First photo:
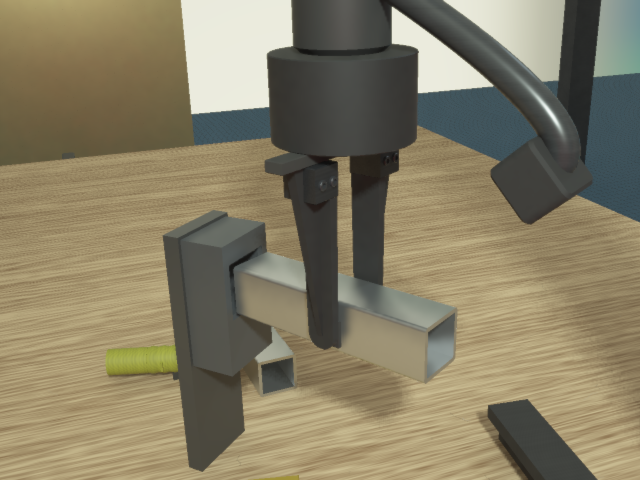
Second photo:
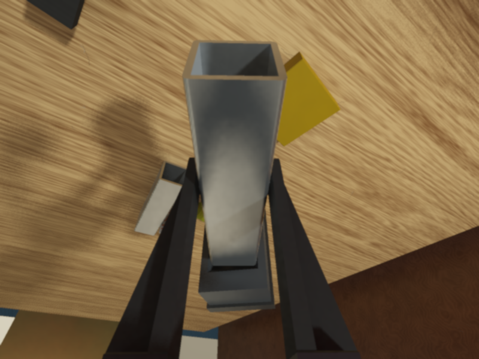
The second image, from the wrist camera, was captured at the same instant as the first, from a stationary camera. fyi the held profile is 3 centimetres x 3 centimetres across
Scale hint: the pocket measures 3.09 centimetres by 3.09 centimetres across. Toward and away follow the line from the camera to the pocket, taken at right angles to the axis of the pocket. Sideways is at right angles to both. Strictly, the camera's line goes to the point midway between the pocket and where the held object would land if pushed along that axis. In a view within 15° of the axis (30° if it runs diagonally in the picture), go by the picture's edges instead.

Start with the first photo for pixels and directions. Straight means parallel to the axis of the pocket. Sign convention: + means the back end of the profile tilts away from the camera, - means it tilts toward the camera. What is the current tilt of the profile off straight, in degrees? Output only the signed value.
-10
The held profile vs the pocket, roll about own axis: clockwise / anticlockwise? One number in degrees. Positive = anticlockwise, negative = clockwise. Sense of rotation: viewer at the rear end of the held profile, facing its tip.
0
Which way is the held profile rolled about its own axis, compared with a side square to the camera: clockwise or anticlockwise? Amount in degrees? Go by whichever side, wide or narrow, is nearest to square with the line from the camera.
anticlockwise, 32 deg
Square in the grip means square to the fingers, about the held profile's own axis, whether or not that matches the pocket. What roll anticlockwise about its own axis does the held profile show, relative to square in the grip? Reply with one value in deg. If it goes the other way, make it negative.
0
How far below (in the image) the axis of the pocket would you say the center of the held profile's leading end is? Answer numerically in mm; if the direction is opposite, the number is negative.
-0.4
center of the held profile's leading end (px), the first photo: (253, 282)
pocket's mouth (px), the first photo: (247, 282)
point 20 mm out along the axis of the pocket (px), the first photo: (276, 288)
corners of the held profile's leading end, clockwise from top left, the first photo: (233, 267), (269, 251), (271, 296), (236, 315)
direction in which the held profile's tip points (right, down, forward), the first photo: [-0.78, -0.21, 0.60]
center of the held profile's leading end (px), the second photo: (233, 244)
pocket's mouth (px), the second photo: (232, 246)
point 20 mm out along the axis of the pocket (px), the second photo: (226, 232)
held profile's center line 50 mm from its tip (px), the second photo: (233, 201)
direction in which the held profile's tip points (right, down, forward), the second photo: [-0.02, 0.67, 0.74]
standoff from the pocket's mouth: 5.1 mm
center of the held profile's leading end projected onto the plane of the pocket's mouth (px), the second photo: (234, 247)
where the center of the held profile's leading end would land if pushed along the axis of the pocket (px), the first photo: (246, 281)
